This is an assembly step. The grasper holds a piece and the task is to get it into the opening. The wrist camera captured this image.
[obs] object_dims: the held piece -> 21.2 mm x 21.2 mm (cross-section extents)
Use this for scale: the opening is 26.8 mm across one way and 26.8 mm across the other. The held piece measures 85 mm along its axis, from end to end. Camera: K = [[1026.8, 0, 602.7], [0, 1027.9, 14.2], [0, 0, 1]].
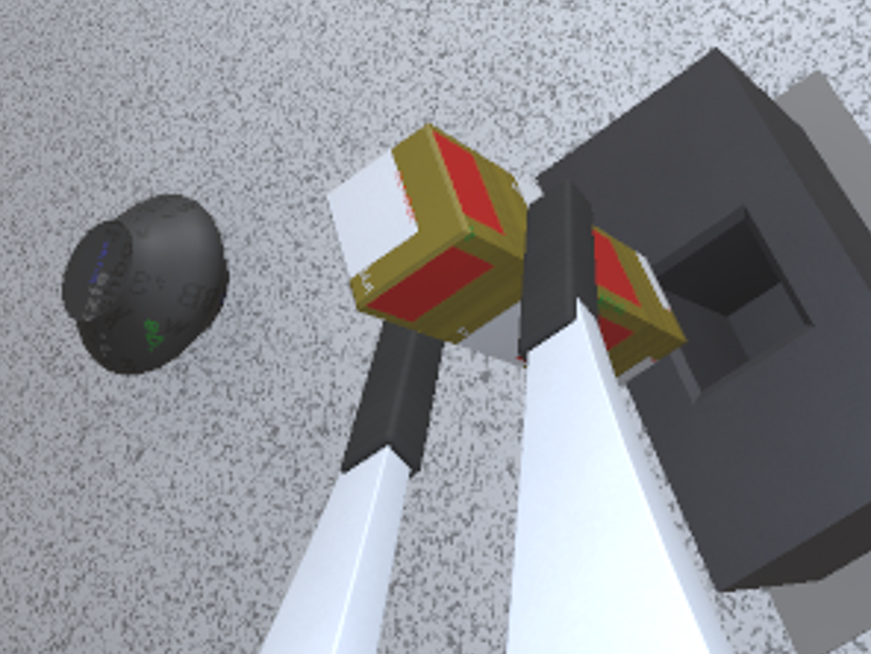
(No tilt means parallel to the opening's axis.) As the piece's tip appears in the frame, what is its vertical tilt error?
Tip tilted down

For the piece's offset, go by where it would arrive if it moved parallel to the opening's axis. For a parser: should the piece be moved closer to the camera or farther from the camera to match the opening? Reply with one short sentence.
It should be moved closer to the camera.

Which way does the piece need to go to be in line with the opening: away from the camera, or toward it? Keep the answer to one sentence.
It needs to go toward the camera.

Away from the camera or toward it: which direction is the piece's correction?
Toward the camera.

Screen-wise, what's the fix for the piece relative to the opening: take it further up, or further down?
Take it further up on the screen.
